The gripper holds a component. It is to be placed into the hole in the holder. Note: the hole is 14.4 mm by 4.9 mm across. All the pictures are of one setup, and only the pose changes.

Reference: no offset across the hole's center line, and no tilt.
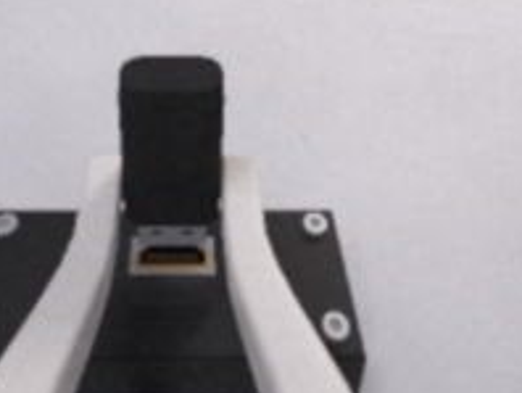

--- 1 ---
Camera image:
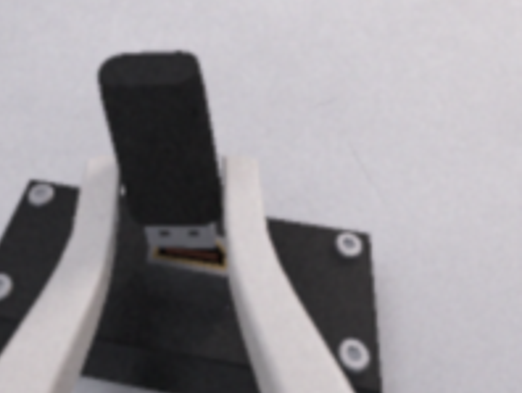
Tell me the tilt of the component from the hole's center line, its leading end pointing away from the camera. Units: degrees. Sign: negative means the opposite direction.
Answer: -2.9
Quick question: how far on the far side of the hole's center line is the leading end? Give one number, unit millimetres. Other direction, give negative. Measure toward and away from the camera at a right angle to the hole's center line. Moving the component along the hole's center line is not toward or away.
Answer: -0.1
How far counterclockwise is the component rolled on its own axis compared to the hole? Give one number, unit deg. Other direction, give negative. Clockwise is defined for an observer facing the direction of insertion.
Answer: 2.6
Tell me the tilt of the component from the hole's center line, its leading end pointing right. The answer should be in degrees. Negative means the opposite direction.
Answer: 8.8
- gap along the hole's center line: 3.9 mm

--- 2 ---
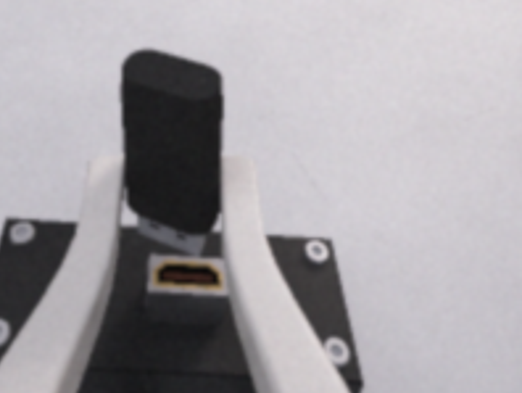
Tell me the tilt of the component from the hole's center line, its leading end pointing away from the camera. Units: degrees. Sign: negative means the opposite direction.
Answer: 0.8
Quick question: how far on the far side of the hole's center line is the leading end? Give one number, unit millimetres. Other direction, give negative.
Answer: -3.6
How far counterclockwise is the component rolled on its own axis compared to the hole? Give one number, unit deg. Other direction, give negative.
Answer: -23.4
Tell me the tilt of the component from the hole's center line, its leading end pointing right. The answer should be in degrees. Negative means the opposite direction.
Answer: 5.7
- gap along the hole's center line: 16.7 mm

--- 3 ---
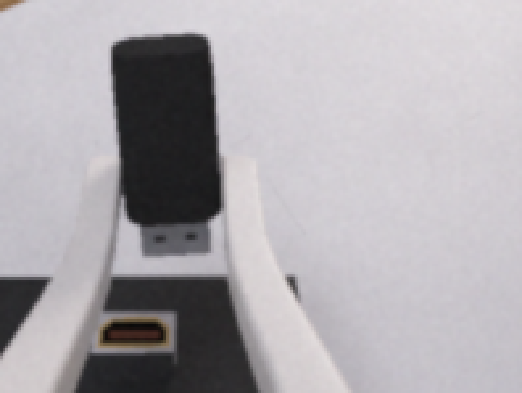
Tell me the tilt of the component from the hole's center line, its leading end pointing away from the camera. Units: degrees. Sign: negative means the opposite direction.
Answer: -16.6
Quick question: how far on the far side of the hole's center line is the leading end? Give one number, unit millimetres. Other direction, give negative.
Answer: 0.4
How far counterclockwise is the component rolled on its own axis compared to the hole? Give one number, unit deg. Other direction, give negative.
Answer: 0.0
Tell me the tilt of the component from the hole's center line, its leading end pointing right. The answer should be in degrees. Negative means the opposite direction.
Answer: 3.2
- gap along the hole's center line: 27.1 mm

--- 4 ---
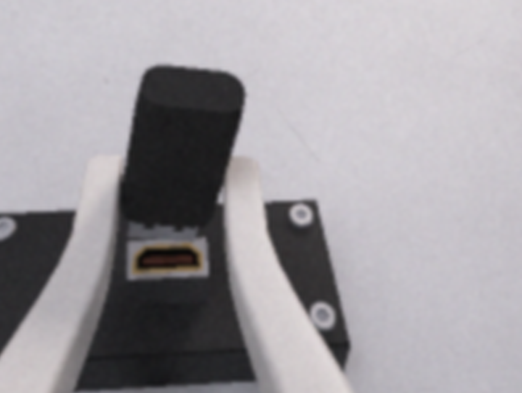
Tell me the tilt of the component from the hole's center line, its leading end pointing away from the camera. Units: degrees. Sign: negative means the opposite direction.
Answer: 0.5
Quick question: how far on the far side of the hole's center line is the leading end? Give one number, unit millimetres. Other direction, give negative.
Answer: -1.0
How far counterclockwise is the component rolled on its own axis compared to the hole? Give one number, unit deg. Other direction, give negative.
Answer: -2.7
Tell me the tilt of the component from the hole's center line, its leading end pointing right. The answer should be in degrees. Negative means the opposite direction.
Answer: -8.1
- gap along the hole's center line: 12.7 mm

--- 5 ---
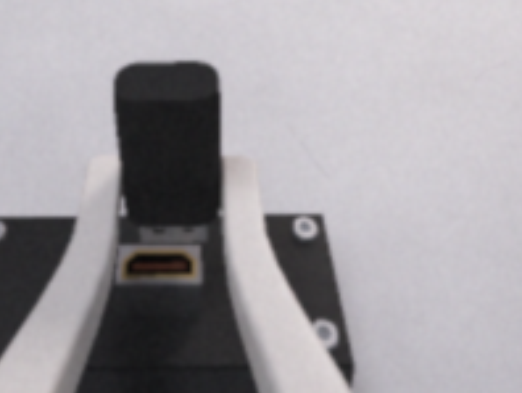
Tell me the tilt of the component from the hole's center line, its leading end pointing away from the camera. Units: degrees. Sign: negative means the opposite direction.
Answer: 1.8
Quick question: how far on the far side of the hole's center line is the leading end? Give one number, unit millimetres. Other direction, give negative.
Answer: 2.5
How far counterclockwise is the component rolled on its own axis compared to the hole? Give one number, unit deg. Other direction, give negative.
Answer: 0.0
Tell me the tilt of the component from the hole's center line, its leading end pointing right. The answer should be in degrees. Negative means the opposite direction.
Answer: 1.1
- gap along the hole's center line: 6.3 mm

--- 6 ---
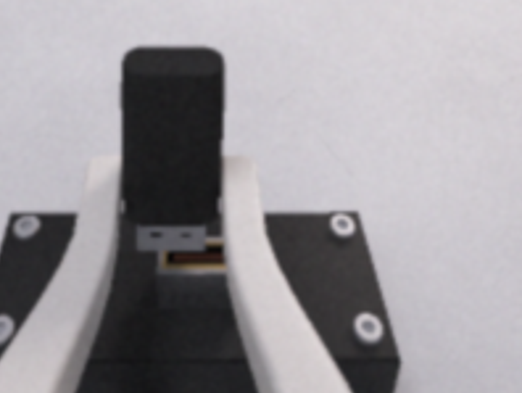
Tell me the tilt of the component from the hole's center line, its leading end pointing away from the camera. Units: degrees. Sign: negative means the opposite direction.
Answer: -4.5
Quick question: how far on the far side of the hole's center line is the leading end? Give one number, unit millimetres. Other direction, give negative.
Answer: 0.0
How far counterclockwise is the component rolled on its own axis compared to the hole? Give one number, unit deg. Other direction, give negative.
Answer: -0.1
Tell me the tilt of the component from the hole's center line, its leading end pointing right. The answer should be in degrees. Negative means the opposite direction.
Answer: -0.7
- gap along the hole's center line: 4.0 mm

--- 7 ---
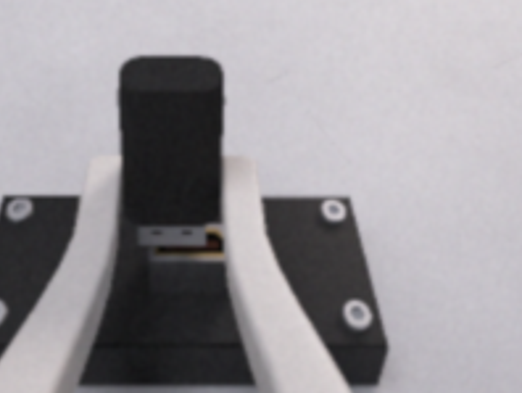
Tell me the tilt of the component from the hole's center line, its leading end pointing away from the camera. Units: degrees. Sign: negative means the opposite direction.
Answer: -1.6
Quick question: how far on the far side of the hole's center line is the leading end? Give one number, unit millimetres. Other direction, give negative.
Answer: 0.2
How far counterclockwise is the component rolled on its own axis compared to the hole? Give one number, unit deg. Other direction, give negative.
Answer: -0.3
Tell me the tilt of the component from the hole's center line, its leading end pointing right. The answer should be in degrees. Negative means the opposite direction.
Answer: 0.7
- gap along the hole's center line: 1.5 mm
